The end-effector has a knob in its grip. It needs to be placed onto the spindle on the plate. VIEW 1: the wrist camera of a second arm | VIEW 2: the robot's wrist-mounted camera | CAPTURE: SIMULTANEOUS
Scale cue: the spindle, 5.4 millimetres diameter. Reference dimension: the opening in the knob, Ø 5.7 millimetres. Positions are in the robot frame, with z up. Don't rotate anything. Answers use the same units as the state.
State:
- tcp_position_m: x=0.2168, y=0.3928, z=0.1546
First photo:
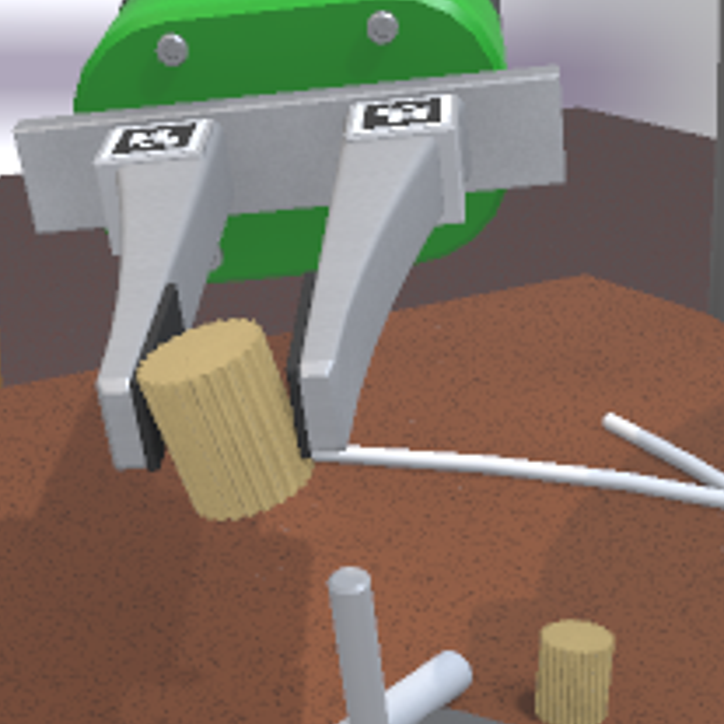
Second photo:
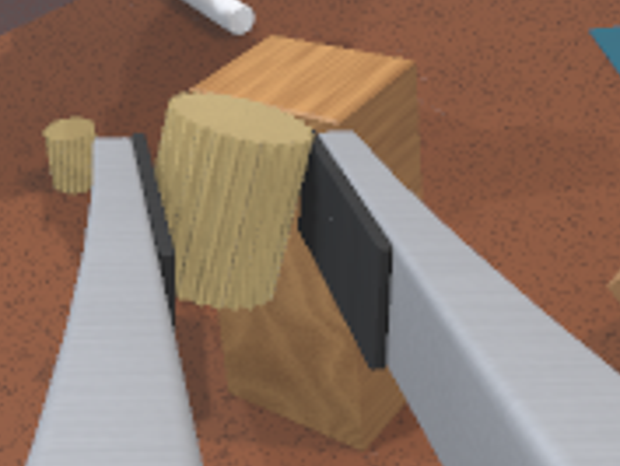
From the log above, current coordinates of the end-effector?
x=0.2168, y=0.3928, z=0.1546

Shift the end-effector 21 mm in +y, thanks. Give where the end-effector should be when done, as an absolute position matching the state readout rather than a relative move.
x=0.2168, y=0.4138, z=0.1546
